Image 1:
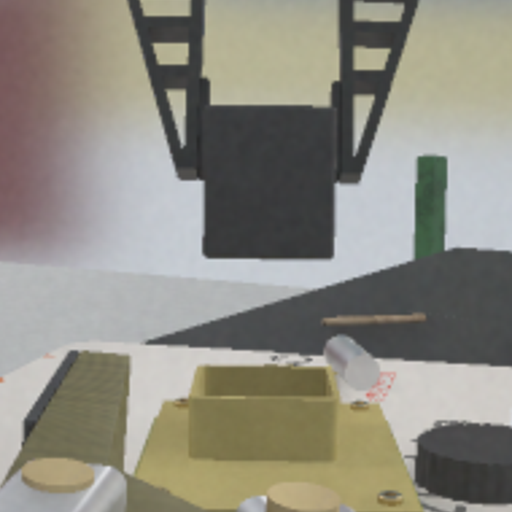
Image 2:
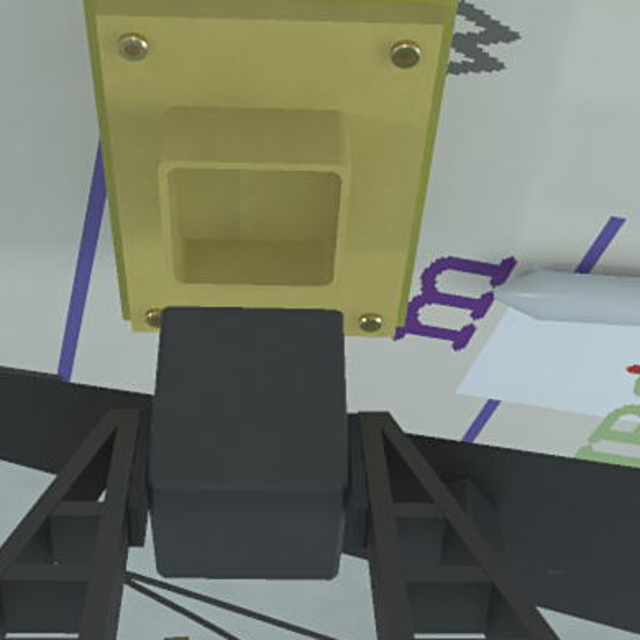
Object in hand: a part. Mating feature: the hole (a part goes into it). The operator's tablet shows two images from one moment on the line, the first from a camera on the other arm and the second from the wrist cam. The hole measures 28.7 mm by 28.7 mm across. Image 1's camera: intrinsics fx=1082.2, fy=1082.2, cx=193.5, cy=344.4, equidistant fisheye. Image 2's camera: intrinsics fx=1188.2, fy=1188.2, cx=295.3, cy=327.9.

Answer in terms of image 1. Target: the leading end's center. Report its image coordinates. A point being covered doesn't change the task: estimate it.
(268, 252)
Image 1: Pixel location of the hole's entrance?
(264, 381)
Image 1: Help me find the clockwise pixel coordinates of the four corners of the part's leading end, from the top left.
(212, 245), (323, 246), (330, 260), (206, 258)
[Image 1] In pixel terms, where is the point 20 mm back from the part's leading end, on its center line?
(269, 159)
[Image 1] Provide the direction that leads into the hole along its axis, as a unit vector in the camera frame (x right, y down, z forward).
[0.00, 0.98, 0.20]
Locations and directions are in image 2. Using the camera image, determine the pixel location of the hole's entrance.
(254, 230)
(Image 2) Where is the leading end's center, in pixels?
(252, 359)
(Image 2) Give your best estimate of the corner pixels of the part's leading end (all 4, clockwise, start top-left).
(167, 305), (337, 309), (328, 406), (175, 404)
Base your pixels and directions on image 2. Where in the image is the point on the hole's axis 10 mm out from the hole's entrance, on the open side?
(252, 274)
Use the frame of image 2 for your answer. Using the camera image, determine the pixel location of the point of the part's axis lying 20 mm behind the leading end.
(249, 468)
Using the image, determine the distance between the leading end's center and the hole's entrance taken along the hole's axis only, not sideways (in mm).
28.3 mm
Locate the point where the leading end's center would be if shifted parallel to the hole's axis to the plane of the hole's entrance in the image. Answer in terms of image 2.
(256, 227)
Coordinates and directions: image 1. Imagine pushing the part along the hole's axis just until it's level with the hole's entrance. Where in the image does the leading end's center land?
(266, 380)
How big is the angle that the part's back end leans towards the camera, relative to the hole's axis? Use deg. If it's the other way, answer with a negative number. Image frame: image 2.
0
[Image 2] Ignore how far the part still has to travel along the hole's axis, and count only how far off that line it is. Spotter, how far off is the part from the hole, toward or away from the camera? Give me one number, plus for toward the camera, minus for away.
+0.7 mm
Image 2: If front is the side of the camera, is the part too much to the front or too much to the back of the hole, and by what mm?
Too much to the front, 0.7 mm.
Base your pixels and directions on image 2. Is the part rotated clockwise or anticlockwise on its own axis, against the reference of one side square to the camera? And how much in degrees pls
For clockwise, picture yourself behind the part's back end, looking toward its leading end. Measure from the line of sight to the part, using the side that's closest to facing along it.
Anticlockwise, 1 deg
